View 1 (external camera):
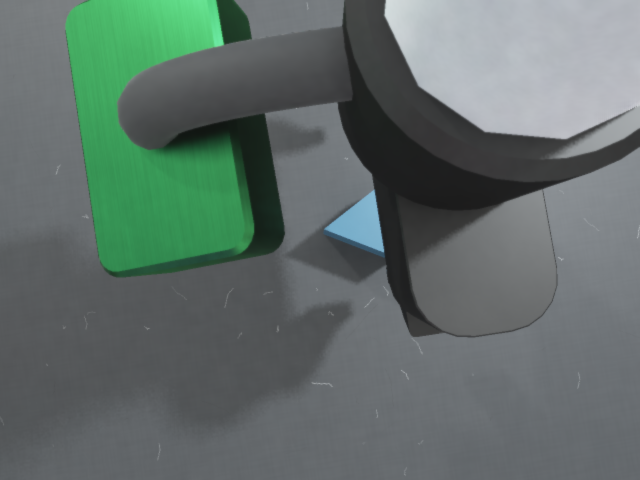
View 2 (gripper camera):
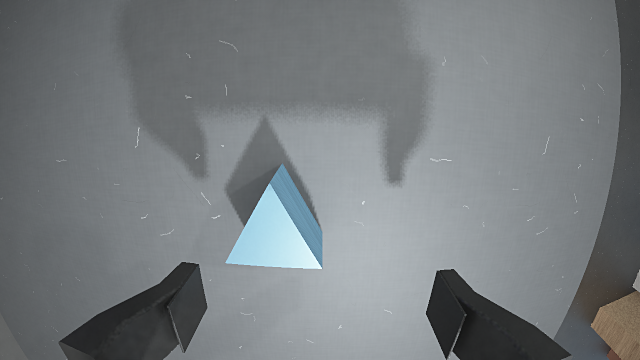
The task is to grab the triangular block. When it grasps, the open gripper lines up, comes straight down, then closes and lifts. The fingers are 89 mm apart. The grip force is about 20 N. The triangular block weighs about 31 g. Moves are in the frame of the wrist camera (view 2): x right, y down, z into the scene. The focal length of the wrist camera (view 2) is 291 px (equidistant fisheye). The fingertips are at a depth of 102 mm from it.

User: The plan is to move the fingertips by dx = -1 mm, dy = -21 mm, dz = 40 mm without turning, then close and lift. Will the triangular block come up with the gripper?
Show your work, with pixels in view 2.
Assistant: Open fingertips: (228, 221) and (402, 226)
Their height above the table: 18 mm
Way in: clear.
The fingers overlap it by 21 mm from their tips.
Width at the pads: 40 mm
Once gripped, the pads press on it about 5° from head-on.
Weight: about 31 g
Center of mass: (277, 223), 2 mm horizontally from the middle of where it's gripped
The pads can hold that.
Answer: Yes.

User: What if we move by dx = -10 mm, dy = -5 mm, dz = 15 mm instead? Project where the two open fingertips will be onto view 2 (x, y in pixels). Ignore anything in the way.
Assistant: (195, 262) and (399, 271)
